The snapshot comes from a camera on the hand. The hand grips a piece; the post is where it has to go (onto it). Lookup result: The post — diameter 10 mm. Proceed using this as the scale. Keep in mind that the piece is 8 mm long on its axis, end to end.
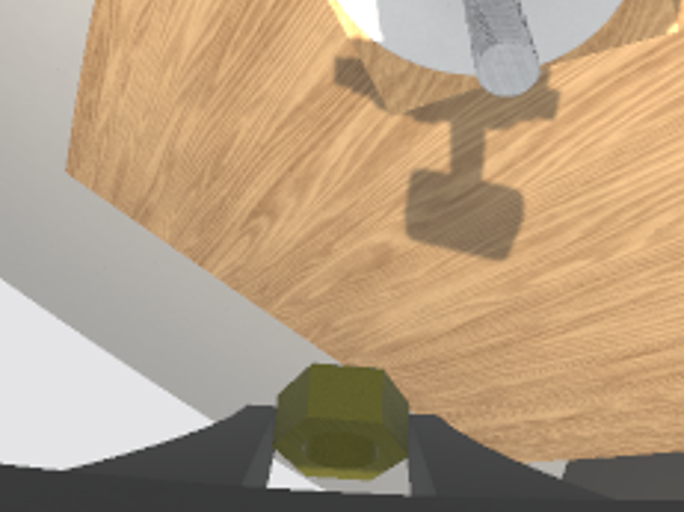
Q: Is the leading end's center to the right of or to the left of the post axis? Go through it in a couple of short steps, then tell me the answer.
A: Leading end at (344, 398), post at (508, 71)
Gap along the axis ≈ 39.4 mm
Pushed straight on, it lands at (355, 207)
Its miss has a component of 159.2 px to the left
Scale that way ≈ 6.25 px/mm
Offset = 159.2 / 6.25 = 25.5 mm
So: left
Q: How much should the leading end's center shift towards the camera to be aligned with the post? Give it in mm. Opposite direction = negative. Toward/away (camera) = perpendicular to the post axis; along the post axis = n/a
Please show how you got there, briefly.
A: Leading end at (344, 398), post at (508, 71)
Gap along the axis ≈ 39.4 mm
Pushed straight on, it lands at (355, 207)
Its miss has a component of 130.4 px further from the camera
Scale that way ≈ 4.95 px/mm
Offset = 130.4 / 4.95 = 26.3 mm
So: +26.3
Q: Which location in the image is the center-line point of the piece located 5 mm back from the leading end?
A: (342, 428)
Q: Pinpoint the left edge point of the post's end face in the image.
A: (476, 71)
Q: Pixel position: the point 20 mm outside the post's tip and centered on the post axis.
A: (526, 150)
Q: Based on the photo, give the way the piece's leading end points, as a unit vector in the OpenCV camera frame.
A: [0.01, -0.80, 0.60]
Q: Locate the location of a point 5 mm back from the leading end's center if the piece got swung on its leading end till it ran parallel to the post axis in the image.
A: (342, 429)
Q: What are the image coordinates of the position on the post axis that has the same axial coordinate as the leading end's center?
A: (547, 258)
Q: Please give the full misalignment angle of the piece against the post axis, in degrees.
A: 1
